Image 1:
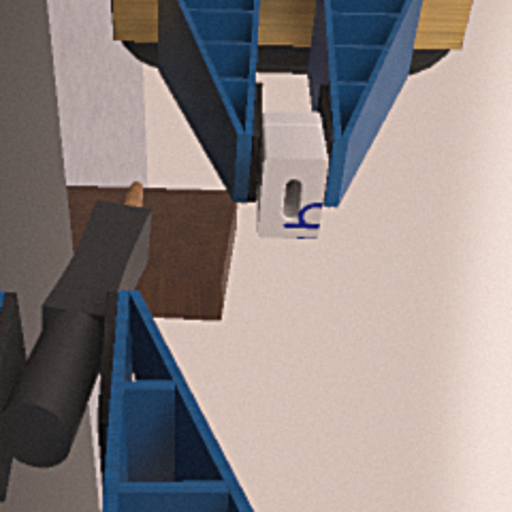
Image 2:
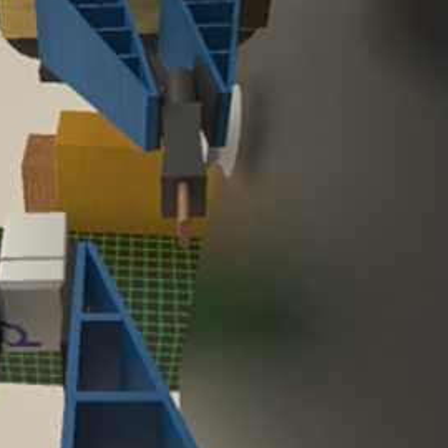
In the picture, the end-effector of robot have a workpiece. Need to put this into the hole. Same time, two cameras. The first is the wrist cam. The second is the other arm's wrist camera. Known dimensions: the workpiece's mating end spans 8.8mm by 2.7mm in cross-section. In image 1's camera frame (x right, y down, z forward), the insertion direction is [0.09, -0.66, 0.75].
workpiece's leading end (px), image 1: (136, 199)
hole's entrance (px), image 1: (291, 200)
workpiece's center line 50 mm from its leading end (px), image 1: (77, 335)
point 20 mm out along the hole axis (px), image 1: (296, 251)
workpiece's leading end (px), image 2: (184, 234)
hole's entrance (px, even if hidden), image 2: (40, 249)
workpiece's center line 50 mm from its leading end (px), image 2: (181, 125)
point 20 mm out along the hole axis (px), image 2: (44, 201)
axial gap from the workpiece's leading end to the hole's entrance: 3.2 mm
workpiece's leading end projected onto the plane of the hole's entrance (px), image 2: (186, 242)
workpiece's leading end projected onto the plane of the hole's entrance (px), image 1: (137, 191)

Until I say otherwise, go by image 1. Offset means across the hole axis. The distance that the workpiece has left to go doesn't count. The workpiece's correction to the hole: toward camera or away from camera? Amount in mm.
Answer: Away from camera, 1.0 mm.

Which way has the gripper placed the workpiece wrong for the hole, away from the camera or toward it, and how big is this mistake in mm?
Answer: Toward the camera, 1.0 mm.

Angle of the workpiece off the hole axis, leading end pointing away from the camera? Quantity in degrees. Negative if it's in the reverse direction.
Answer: 3

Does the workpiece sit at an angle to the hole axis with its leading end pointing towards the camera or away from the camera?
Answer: away

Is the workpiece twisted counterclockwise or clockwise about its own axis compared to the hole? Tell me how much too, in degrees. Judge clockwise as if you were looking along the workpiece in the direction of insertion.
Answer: clockwise, 4 deg

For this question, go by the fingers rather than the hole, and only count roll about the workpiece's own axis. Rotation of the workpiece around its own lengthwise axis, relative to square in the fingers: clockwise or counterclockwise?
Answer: clockwise

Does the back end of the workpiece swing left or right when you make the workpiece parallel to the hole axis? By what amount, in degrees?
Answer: right, 6 deg

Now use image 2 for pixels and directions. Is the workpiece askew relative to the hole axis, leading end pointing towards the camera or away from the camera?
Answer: away

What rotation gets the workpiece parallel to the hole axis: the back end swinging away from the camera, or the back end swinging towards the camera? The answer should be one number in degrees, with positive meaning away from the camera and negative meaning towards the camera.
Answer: 3
